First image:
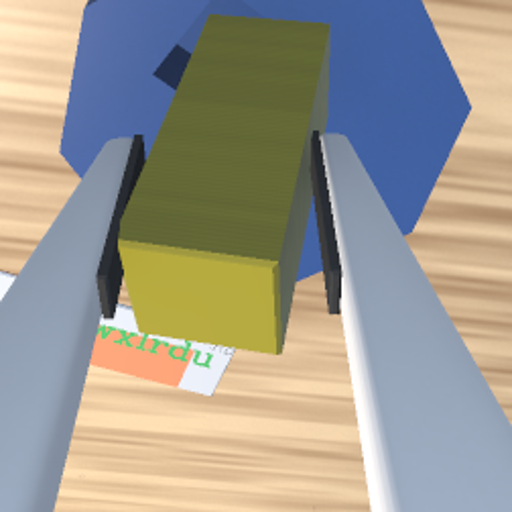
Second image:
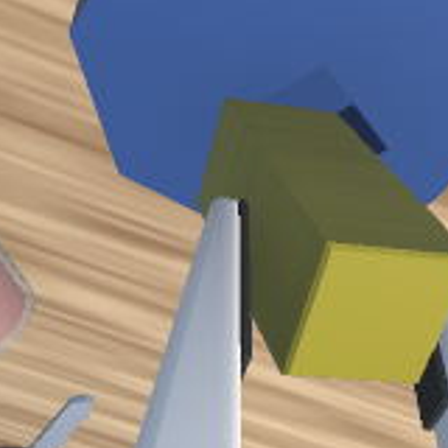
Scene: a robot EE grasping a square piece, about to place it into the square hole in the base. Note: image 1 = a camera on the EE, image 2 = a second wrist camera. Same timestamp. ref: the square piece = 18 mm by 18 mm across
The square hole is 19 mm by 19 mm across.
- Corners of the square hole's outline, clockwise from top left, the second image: [219, 125], [324, 64], [388, 149], [285, 202]
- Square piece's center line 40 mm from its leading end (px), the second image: [365, 302]
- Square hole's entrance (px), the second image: [303, 137]
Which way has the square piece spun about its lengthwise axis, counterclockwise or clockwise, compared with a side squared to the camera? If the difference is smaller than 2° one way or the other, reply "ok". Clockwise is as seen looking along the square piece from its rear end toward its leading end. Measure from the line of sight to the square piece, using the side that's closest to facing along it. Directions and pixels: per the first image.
Counterclockwise
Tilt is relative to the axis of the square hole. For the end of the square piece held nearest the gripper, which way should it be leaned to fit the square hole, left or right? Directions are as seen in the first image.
right
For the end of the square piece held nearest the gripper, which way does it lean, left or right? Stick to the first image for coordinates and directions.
left
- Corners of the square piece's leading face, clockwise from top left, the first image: [214, 15], [327, 24], [324, 111], [222, 101]
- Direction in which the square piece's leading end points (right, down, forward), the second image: [-0.16, -0.46, 0.87]
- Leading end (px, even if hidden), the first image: [271, 65]
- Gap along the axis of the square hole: 4.8 mm
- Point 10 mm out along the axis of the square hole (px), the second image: [307, 175]
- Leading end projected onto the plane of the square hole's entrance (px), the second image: [263, 139]
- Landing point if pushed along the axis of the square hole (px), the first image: [270, 52]
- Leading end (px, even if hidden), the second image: [264, 157]
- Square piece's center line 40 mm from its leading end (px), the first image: [208, 277]
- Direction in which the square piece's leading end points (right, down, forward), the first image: [0.20, -0.67, 0.71]
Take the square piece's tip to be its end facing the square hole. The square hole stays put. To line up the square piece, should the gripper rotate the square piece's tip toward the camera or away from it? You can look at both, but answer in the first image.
Rotate the tip 14° away from the camera.
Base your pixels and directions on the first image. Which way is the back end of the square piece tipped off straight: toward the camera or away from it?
The back end is tipped away from the camera.
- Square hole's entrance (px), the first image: [233, 65]
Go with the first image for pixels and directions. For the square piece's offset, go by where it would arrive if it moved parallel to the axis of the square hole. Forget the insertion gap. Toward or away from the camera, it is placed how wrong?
Too much toward the camera
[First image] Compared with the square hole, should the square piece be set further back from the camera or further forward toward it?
Further back
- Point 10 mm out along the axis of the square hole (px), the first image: [232, 93]
